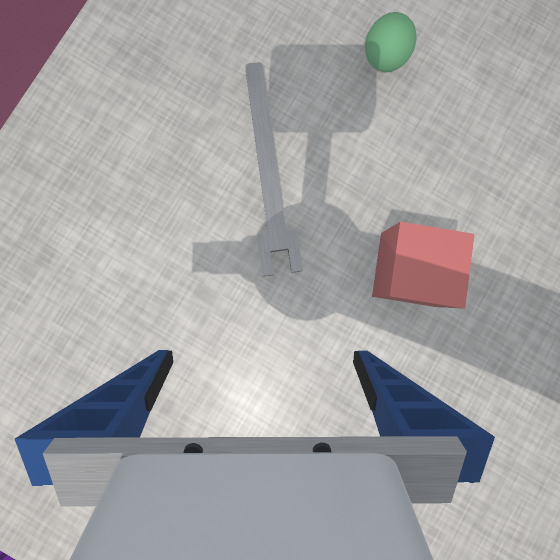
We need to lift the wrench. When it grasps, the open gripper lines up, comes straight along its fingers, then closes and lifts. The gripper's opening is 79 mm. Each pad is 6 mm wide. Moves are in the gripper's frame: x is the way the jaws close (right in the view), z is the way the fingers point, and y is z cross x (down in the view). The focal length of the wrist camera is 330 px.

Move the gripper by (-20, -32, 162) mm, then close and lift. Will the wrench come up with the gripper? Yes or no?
Yes
